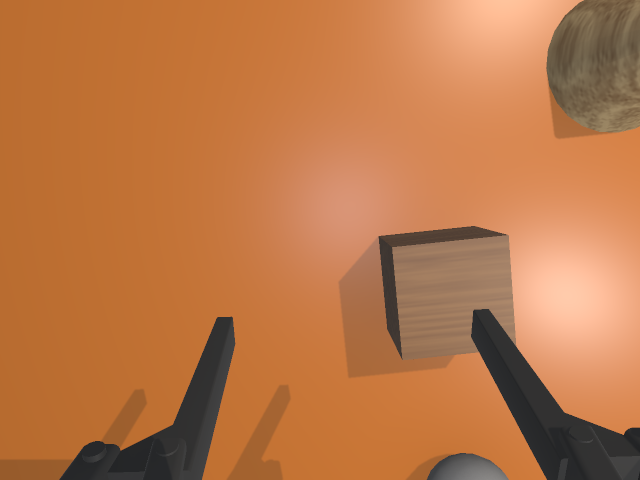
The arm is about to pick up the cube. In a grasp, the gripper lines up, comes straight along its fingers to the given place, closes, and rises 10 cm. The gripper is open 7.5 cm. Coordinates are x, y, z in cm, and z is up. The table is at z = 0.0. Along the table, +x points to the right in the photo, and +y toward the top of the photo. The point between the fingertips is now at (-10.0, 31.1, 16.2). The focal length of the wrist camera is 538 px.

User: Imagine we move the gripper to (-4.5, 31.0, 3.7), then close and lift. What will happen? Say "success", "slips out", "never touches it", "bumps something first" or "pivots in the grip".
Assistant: success

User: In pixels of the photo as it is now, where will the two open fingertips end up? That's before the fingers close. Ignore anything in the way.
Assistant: (368, 271) and (505, 267)

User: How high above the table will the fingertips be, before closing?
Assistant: 3.7 cm
